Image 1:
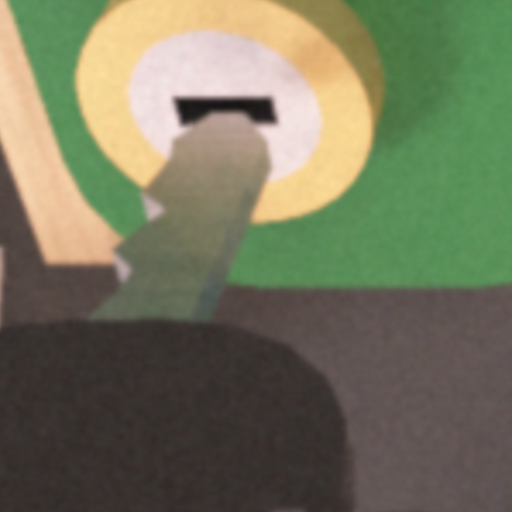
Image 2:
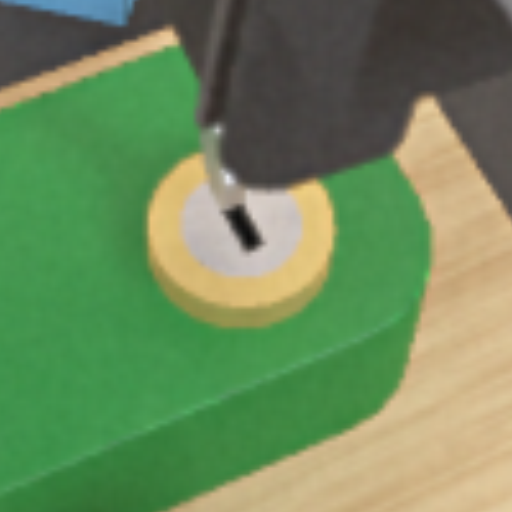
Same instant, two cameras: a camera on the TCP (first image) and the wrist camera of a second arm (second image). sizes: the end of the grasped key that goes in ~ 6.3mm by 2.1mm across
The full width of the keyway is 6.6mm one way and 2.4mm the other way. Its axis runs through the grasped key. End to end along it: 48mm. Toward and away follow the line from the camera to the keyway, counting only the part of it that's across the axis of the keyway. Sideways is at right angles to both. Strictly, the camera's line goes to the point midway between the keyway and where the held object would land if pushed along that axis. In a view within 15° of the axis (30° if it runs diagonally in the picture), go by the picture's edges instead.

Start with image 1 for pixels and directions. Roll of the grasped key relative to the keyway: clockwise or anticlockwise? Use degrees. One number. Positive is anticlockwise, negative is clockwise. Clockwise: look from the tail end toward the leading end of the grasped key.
0

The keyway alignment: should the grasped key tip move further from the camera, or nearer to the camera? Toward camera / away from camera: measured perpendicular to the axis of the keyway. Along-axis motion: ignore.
further

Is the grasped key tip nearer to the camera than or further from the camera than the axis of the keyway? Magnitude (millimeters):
nearer, 1.7 mm

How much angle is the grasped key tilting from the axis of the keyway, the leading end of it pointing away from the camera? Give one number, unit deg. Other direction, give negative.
3

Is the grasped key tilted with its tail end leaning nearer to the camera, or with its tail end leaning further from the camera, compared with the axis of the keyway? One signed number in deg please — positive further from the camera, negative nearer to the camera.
-3

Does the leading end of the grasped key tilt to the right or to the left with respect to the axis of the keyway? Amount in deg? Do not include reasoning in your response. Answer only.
right, 1°

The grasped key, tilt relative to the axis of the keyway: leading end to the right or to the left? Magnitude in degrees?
right, 1°

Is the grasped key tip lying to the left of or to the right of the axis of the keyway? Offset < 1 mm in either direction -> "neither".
neither
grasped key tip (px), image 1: (231, 127)
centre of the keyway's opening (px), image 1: (225, 110)
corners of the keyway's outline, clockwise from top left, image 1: (171, 95), (272, 94), (280, 125), (179, 125)
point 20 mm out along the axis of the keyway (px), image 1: (134, 319)
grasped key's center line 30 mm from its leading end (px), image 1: (71, 468)
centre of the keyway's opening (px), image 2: (241, 223)
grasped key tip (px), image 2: (226, 199)
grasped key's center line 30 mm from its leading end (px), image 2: (217, 27)
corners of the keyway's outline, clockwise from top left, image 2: (216, 202), (238, 193), (266, 245), (244, 254)
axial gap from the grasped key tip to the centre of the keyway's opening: 3.4 mm
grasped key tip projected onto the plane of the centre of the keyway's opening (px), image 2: (225, 216)
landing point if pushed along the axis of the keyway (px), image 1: (244, 96)

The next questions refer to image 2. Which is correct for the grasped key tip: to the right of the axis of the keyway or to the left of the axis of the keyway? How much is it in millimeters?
left, 1.6 mm

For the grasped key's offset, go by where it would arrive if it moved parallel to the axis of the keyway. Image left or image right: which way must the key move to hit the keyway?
Image right
